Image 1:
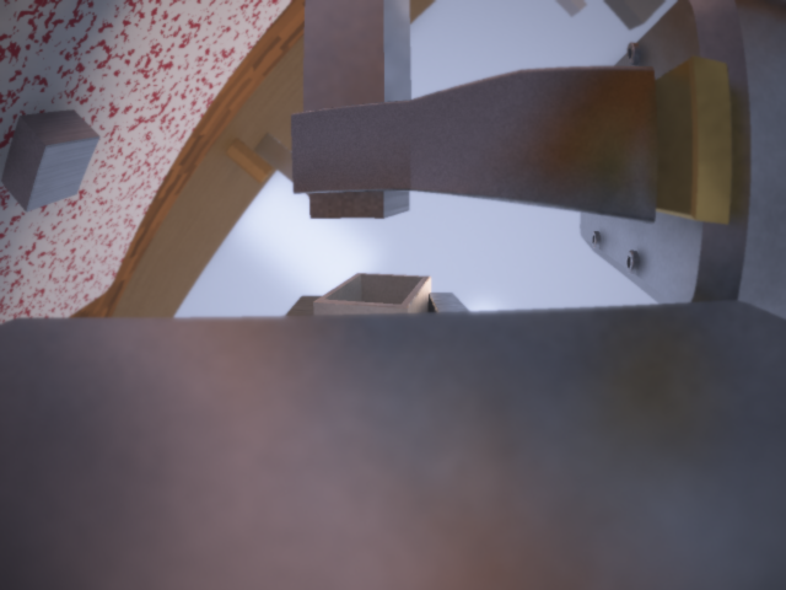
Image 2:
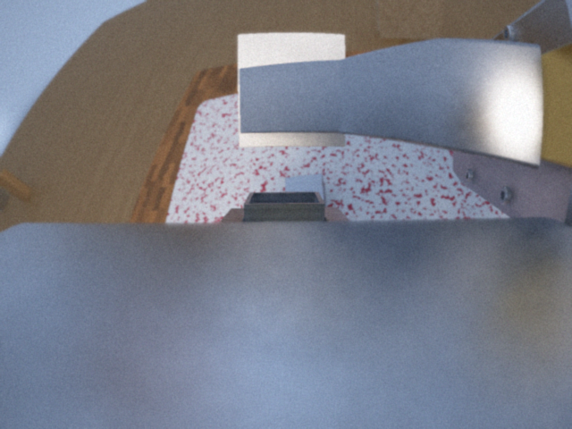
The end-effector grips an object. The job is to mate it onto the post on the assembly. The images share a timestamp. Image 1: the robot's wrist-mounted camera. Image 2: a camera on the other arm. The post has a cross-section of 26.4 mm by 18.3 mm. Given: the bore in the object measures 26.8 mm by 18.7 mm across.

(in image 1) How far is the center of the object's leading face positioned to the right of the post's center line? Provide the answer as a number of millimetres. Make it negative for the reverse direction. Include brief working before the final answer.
Leading end at (378, 287), post at (364, 213)
Gap along the axis ≈ 18.7 mm
Pushed straight on, it lands at (376, 214)
Its miss has a component of 12.4 px right
Scale that way ≈ 3.93 px/mm
Offset = 12.4 / 3.93 = 3.2 mm
Answer: 3.2
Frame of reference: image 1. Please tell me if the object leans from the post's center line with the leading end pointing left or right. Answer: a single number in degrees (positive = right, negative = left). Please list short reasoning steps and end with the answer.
Leading end at (378, 287)
10 mm back along its center line: (378, 323)
If it were straight, that would be at (378, 323)
The difference has a component of 0.0 px left
At about 3.75 px/mm, that's 0.0 / 3.75 = 0.0 mm
Its back end leans asin(0.0 / 10) = 0° that way
Answer: 0
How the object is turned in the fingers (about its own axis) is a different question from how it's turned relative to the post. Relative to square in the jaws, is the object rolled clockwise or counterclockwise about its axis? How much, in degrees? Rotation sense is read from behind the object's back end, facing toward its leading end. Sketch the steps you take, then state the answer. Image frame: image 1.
Across its leading end, its midline runs from (337, 284) to (421, 289)
Square in the fingers, that would run from (334, 288) to (421, 286)
So it's rolled about 17° counterclockwise
Answer: counterclockwise, 17 degrees
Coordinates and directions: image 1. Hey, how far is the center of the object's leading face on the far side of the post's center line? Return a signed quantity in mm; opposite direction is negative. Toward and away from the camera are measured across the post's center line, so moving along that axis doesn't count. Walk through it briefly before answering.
Image 1: leading end at (378, 287), post at (364, 213)
Image 2: leading end at (291, 144), post at (284, 197)
Let g be the gap along the axis, d the offset away from image 1's camera, and s the offset to the right in image 1
s ≈ 3.2 mm
In image 1 it looks 19.0 mm out along the axis: 1.0 g - 0.07 d = 19.0
In image 2 it looks 2.6 mm across the axis (right is positive): -0.95 d - 0.31 s = 2.6
Solving: g = 18.7 mm, d = -3.8 mm
Answer: -3.8
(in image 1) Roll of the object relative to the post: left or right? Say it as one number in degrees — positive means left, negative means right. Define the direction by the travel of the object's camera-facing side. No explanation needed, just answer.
0
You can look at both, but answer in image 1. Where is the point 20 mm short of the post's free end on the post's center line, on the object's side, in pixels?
(366, 288)
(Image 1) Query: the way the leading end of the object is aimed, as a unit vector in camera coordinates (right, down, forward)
[-0.01, -0.96, -0.27]
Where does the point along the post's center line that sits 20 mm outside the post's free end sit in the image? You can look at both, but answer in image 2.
(283, 140)
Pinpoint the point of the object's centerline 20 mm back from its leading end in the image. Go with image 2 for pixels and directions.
(291, 83)
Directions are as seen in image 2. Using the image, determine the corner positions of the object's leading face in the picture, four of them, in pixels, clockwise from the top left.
(239, 147), (248, 143), (332, 143), (345, 146)
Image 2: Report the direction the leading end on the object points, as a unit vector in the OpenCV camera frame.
[0.01, 0.96, 0.29]
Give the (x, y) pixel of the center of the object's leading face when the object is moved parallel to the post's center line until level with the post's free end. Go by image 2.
(292, 200)
